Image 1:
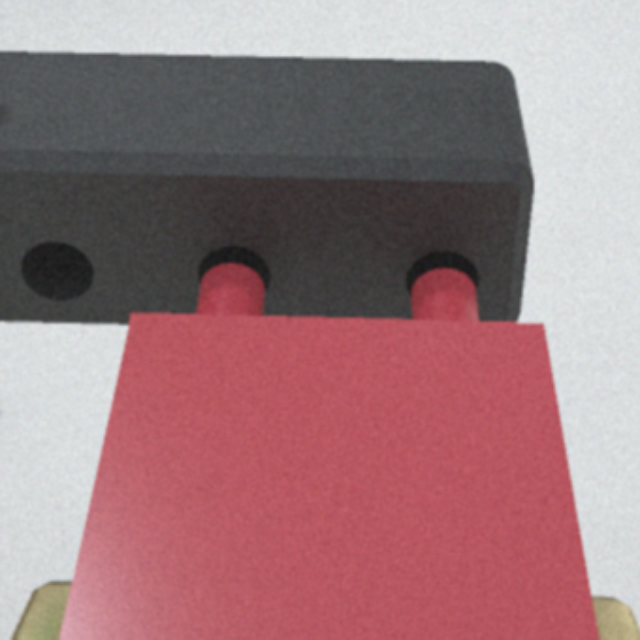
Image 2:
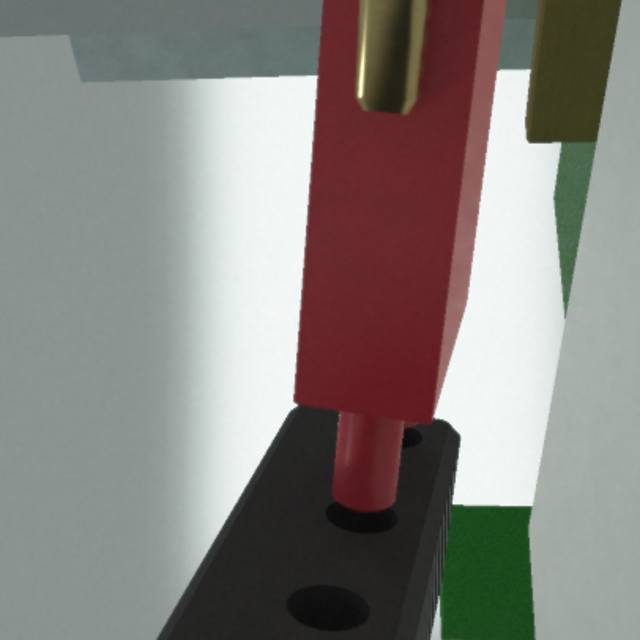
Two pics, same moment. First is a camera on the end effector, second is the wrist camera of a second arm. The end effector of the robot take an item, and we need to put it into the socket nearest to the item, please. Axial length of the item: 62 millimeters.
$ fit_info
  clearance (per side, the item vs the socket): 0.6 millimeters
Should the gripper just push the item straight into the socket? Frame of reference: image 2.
Yes. It's lined up and straight, so push it straight in.
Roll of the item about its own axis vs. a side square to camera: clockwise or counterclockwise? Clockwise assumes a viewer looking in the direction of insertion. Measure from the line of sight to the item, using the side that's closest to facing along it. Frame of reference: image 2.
Clockwise
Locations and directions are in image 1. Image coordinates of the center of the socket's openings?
(338, 278)
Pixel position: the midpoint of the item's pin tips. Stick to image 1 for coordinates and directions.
(337, 289)
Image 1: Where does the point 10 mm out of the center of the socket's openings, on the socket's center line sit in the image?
(336, 333)
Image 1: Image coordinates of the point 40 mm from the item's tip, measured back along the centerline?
(331, 560)
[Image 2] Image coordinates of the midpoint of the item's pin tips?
(378, 457)
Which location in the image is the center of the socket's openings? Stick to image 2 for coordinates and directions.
(377, 472)
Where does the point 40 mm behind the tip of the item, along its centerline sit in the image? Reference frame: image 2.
(413, 128)
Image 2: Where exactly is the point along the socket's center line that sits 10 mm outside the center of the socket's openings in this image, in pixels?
(385, 397)
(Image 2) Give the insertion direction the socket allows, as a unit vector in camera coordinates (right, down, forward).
[-0.05, 0.93, 0.37]
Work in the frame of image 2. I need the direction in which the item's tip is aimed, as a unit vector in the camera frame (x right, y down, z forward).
[-0.05, 0.93, 0.37]
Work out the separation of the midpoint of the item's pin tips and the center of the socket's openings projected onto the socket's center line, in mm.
2.0 mm
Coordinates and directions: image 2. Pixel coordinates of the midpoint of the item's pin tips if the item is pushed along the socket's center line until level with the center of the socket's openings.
(377, 472)
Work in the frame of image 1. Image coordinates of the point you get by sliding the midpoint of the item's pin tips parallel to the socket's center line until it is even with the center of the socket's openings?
(338, 278)
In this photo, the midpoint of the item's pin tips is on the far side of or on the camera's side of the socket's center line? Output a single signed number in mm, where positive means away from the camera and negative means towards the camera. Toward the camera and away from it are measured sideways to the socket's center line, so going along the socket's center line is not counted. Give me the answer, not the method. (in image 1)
0.0
